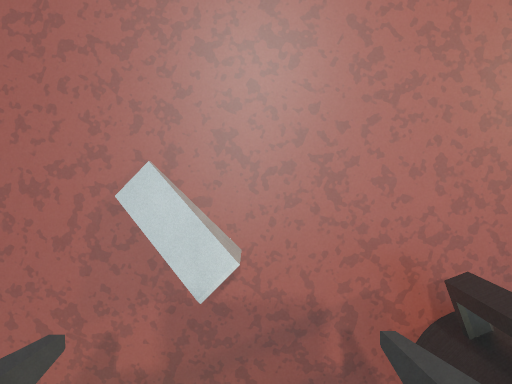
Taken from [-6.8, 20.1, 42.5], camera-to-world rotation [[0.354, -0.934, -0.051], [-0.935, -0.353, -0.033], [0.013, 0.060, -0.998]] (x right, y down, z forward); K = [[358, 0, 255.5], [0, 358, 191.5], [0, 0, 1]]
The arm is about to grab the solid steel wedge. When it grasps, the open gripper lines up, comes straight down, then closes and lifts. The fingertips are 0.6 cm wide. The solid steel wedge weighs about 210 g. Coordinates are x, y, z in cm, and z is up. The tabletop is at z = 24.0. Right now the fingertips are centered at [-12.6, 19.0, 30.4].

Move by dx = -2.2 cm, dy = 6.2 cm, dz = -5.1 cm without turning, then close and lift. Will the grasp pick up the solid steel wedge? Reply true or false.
false

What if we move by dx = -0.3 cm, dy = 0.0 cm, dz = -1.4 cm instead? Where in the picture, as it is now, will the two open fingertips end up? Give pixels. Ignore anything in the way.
[80, 332] and [364, 329]
